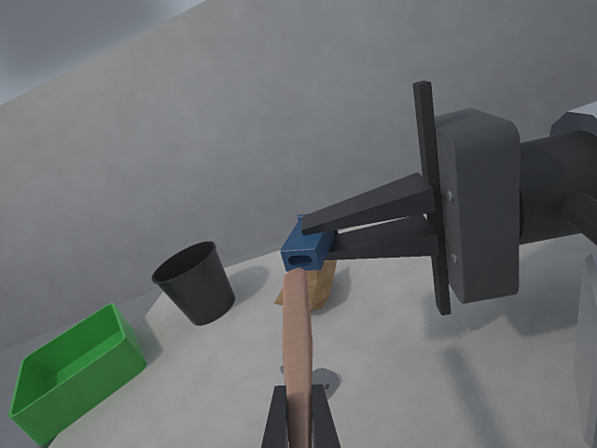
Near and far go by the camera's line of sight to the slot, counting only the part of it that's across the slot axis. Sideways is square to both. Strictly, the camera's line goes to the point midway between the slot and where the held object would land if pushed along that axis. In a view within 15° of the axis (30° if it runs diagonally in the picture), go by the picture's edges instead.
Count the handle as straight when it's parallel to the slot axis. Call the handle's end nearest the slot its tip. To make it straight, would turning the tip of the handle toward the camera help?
Yes
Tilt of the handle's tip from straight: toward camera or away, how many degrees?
Away, 9°
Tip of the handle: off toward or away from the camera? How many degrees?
Away, 9°
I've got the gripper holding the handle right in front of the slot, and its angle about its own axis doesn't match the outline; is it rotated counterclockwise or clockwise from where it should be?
It's rotated 7° counterclockwise from where it should be.
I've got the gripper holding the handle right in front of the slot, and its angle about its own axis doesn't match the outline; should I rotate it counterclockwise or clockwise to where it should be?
Rotate it 7° clockwise.
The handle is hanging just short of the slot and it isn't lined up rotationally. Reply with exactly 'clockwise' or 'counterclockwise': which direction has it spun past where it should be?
counterclockwise
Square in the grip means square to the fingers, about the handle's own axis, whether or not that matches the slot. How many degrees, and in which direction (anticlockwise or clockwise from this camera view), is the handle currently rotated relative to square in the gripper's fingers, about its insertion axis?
20°, anticlockwise
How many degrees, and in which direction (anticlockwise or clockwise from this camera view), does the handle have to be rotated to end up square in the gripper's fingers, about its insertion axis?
20°, clockwise
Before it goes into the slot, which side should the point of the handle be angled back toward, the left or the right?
It should be angled back toward the right.
